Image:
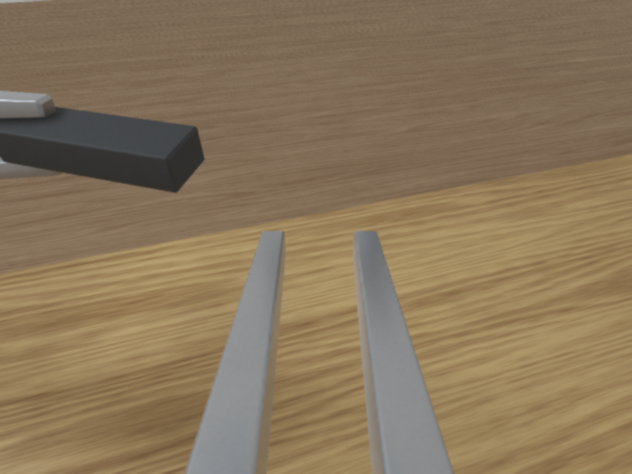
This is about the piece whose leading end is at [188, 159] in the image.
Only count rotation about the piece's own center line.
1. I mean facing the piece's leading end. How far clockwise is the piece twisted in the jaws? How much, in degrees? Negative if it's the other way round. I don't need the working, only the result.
-10.7
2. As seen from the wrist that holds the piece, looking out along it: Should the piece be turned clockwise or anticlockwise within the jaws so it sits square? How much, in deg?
Anticlockwise, 10.7°
